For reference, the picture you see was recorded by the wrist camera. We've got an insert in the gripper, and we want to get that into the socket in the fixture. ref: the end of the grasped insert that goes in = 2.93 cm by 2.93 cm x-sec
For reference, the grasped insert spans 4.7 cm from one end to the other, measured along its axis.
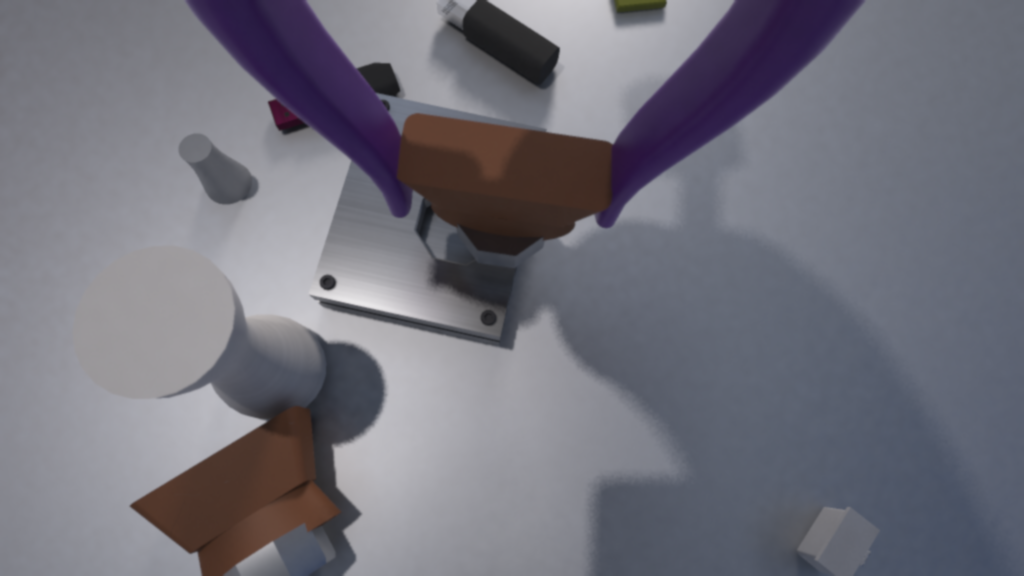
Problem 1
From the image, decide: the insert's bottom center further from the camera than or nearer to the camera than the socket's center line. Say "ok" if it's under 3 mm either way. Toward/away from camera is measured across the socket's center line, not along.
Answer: nearer
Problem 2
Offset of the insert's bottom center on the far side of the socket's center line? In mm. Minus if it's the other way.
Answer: -7.2
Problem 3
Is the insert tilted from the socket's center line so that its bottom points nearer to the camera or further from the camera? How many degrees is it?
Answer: 0°
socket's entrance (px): (459, 222)
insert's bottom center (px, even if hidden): (502, 226)
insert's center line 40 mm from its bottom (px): (505, 173)
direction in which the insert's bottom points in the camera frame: [-0.03, 0.27, 0.96]
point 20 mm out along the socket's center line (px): (456, 200)
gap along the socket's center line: 13.3 mm
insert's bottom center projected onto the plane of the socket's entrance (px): (501, 240)
